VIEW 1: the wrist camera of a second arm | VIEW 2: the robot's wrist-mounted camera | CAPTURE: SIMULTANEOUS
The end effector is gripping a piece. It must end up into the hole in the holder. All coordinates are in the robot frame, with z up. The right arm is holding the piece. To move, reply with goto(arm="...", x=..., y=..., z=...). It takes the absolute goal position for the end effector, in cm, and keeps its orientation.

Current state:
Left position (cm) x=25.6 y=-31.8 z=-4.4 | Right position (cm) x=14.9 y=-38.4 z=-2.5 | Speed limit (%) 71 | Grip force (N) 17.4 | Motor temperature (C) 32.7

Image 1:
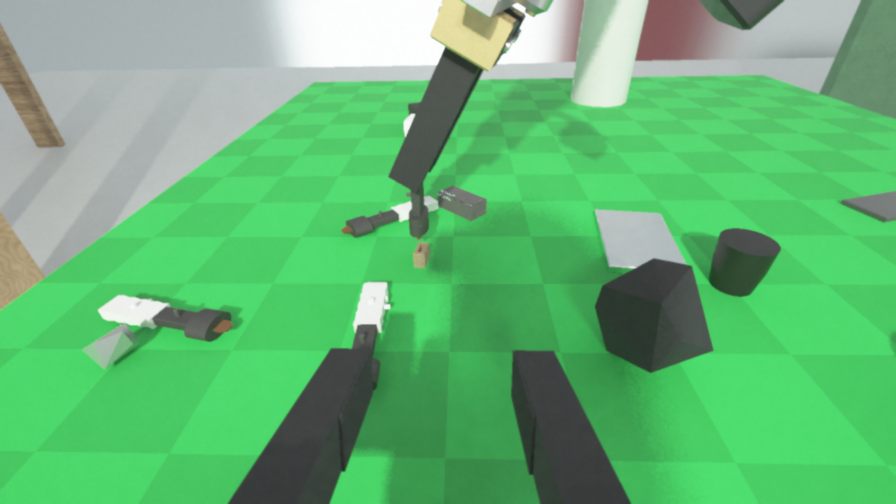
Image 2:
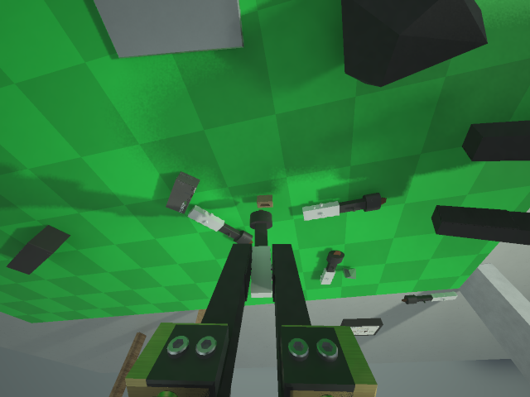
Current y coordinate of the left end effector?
-31.8 cm
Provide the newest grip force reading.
17.4 N
